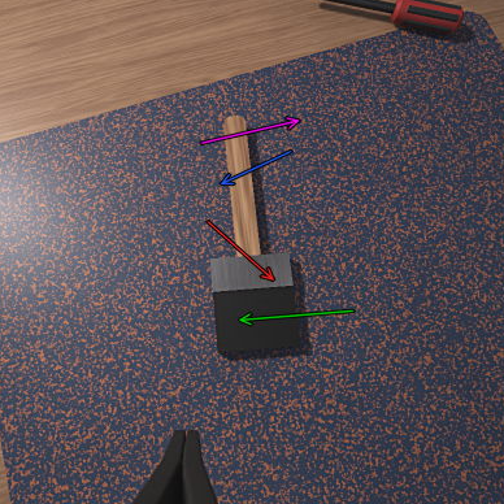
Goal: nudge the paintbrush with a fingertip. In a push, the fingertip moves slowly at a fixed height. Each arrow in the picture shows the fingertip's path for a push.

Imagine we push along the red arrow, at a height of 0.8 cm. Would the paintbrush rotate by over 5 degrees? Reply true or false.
false
